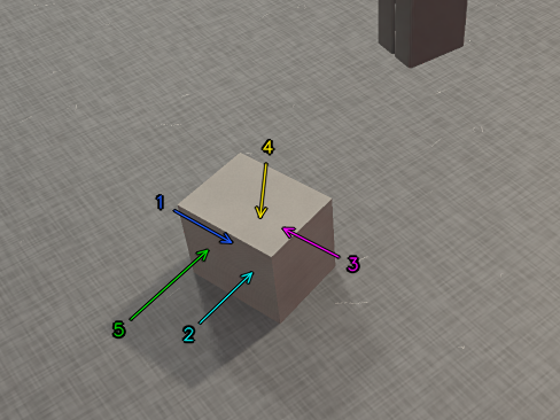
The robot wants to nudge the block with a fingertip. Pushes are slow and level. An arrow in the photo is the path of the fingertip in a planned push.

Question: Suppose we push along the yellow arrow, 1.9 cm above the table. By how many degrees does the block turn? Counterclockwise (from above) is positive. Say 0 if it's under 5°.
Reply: 22
